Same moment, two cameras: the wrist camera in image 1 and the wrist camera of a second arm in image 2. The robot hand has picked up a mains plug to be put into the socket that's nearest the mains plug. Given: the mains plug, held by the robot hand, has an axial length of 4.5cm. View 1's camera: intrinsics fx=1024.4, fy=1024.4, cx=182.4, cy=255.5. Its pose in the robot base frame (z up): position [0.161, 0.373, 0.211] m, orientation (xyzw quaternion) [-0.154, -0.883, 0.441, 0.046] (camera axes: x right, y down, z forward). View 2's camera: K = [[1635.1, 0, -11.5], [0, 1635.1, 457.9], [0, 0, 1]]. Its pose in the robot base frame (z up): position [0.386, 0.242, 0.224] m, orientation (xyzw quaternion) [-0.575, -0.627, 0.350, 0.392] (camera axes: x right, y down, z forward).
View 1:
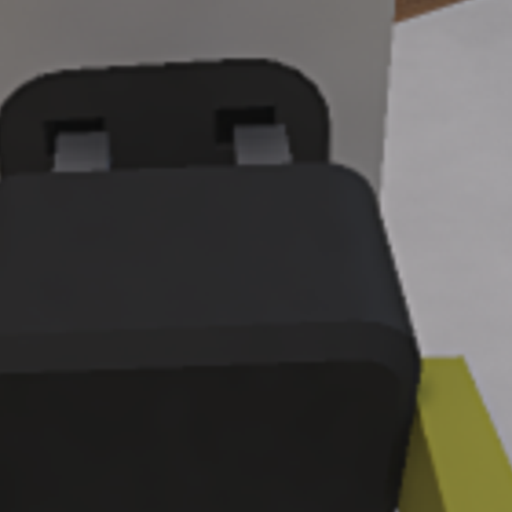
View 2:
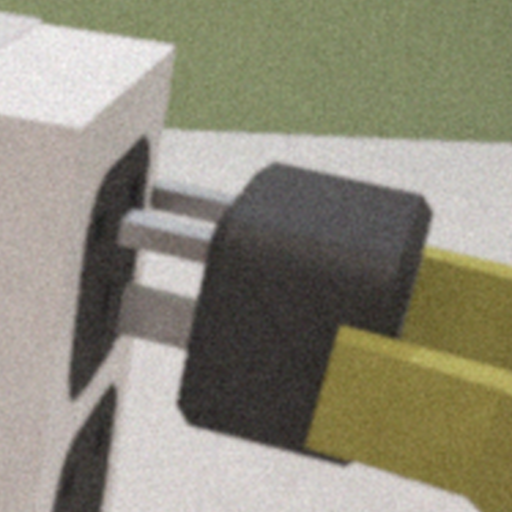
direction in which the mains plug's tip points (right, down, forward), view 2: [-0.94, -0.26, 0.23]
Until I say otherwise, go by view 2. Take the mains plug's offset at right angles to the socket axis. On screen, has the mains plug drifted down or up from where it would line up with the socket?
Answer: Up
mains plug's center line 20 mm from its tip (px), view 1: [177, 302]
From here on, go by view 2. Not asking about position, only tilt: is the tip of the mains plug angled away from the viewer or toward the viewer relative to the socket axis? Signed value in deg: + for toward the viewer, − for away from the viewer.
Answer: 0.4
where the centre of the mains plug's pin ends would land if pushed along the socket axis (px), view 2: [113, 261]
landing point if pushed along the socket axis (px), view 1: [173, 190]
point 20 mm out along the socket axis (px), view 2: [231, 289]
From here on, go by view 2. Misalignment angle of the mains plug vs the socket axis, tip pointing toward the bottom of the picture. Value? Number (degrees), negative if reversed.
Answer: -2.6
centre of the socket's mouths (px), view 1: [166, 193]
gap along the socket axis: 3 mm
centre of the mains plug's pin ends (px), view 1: [174, 200]
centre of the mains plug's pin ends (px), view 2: [127, 264]
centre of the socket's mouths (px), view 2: [111, 266]
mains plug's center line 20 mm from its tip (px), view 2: [246, 292]
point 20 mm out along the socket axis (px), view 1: [169, 287]
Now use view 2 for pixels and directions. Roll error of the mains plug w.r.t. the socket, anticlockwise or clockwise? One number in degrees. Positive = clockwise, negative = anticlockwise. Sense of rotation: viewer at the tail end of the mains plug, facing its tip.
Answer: 1.4
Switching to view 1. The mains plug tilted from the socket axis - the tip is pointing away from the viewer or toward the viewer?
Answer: toward
